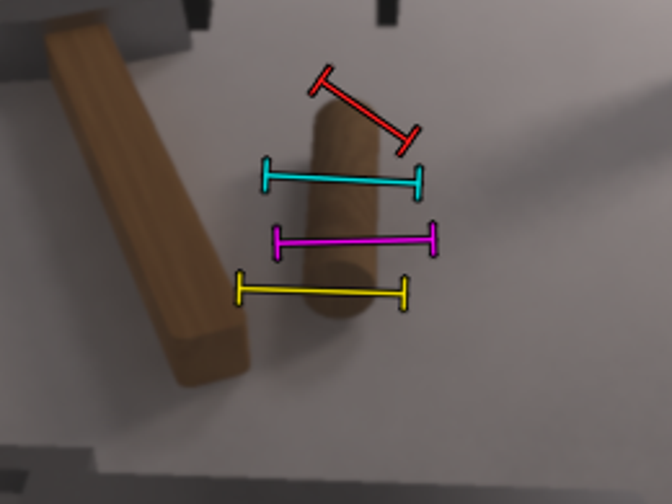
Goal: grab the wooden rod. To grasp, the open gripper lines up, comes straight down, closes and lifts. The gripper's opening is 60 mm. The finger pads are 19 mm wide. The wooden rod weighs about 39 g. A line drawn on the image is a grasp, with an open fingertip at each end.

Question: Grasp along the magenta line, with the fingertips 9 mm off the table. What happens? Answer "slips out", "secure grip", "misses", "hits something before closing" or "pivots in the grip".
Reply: secure grip
